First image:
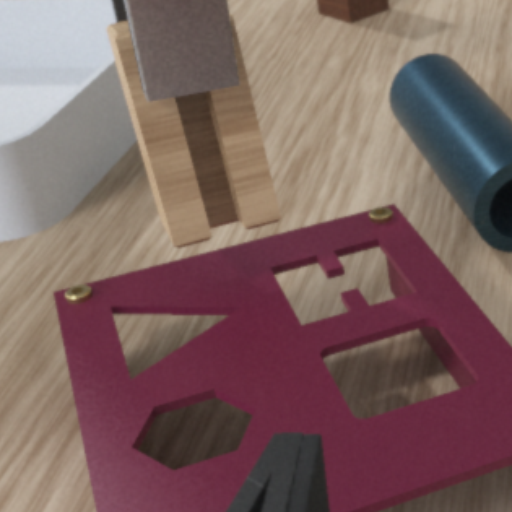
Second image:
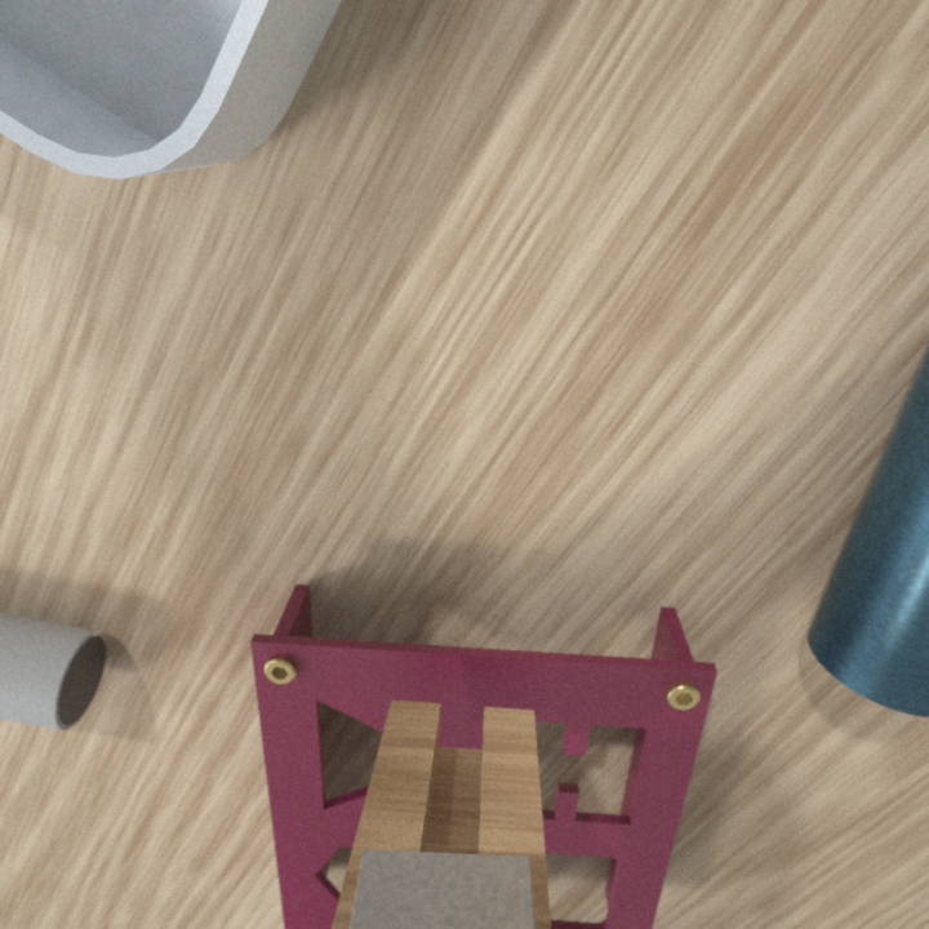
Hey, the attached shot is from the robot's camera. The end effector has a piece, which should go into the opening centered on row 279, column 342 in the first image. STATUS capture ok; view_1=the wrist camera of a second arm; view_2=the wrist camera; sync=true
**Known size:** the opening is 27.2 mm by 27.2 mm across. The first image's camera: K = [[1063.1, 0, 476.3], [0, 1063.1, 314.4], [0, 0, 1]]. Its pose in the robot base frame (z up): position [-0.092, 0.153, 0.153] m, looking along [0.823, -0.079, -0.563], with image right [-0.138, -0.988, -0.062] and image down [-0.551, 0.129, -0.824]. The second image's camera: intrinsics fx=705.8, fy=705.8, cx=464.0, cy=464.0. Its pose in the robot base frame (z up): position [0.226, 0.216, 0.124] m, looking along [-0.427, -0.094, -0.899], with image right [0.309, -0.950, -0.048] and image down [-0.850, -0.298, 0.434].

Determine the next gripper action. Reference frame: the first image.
Swing the piece's rear end 3° right and 11° closer to the camera, pivoting on its tip. Shift the piece 24.8 mm right and 12.3 mm closer to the camera. Then guide it straight in.
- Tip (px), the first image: (220, 222)
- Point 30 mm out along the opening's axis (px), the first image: (323, 162)
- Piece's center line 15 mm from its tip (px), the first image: (203, 159)
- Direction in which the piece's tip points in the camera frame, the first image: [0.15, 0.90, 0.40]
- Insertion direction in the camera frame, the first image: [0.06, 0.82, 0.56]
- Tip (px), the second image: (459, 763)
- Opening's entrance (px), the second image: (571, 774)
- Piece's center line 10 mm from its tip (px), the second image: (455, 804)
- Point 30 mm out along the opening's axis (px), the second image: (588, 928)
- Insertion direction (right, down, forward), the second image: [0.05, -0.43, 0.90]
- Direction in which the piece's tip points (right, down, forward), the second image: [0.05, -0.25, 0.97]
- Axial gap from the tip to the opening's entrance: 13.4 mm
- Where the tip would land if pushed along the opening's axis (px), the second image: (463, 705)
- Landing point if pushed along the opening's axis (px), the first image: (231, 272)
